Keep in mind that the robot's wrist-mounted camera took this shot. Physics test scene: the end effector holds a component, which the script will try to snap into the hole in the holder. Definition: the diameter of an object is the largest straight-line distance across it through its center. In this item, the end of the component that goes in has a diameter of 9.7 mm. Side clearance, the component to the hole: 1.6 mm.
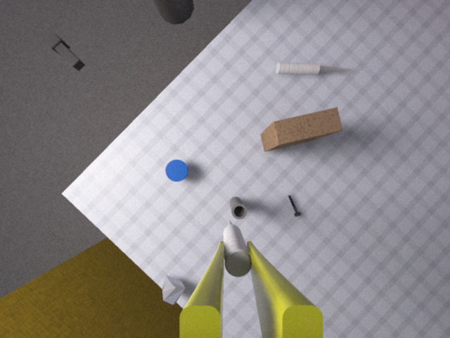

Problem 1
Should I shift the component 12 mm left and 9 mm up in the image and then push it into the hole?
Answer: Not yet. That move goes the wrong way. Tilt the component's tail end 2.4° down in the image, pivoting on its tip. Move the component 12 mm right and 9 mm up in the image. Then guide it straight in.
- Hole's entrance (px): [239, 211]
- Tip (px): [229, 221]
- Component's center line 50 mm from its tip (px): [232, 233]
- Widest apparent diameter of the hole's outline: 11 px
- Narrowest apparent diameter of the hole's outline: 11 px
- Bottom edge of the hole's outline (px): [239, 217]
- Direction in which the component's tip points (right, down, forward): [-0.03, 0.05, 1.00]
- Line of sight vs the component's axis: 12.1°
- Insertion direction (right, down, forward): [-0.03, 0.01, 1.00]
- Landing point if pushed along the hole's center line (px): [229, 219]
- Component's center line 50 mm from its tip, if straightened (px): [231, 236]
